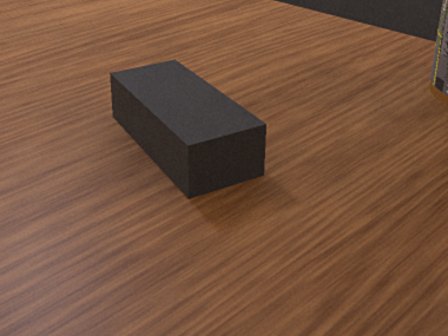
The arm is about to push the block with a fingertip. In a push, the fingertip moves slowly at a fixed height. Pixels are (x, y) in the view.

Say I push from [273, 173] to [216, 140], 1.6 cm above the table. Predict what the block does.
It slides along with almost no turn.
